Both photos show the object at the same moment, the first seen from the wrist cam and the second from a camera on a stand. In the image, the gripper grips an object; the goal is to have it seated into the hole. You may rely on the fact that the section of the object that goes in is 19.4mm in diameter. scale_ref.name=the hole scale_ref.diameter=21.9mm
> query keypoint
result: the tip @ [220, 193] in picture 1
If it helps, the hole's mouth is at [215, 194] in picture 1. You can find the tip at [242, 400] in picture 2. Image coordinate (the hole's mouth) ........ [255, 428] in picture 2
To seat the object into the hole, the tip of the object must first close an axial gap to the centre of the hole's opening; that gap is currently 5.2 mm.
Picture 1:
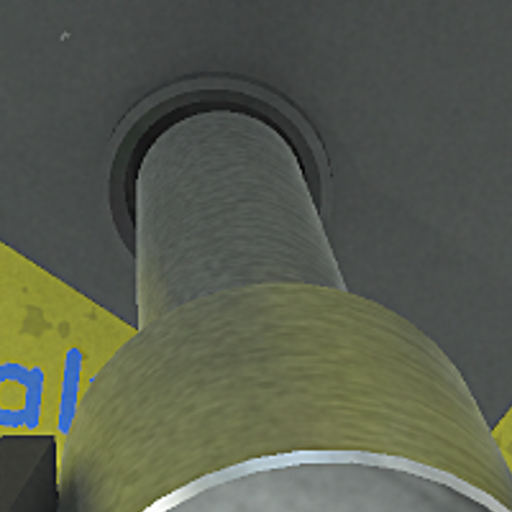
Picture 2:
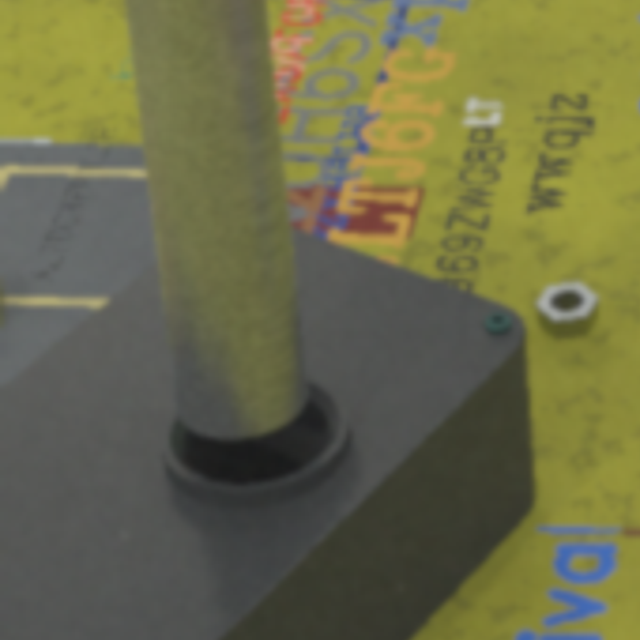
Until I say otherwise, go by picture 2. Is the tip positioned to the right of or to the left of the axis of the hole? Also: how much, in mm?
Left, 1.3 mm
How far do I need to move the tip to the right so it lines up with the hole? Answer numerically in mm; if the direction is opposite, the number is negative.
1.3
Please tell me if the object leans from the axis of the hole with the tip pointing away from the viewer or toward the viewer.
Toward
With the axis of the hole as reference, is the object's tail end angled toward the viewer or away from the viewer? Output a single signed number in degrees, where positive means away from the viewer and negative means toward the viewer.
5.3
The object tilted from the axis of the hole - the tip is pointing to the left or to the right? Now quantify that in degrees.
Left, 0.6°
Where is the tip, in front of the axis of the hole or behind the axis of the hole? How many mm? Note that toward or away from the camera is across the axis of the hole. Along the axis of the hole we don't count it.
Behind, 1.0 mm
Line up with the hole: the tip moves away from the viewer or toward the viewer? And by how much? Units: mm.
Toward, 1.0 mm
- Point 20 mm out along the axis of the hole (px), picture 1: [206, 242]
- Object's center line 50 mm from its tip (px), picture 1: [248, 341]
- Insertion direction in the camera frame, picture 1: [0.00, -0.32, 0.95]
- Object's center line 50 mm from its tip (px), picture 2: [210, 121]
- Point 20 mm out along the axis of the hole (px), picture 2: [242, 328]
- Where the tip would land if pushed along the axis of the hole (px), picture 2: [246, 425]
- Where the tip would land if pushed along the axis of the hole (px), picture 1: [222, 182]
